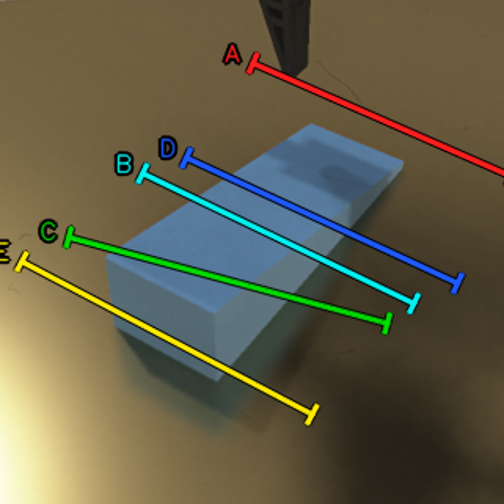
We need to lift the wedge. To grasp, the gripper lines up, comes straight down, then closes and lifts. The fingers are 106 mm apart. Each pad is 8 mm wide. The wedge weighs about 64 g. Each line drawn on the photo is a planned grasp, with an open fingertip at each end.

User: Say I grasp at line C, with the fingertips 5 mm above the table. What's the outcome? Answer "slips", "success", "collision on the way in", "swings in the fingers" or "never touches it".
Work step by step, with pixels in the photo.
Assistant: Open fingertips: (68, 237) and (387, 323)
Way in: clear.
The fingers overlap it by 20 mm from their tips.
Width at the pads: 40 mm
Once gripped, the pads press on it about 15° from head-on.
Weight: about 64 g
Center of mass: (242, 247), 12 mm horizontally from the middle of where it's gripped
The pads can hold that.
Answer: success
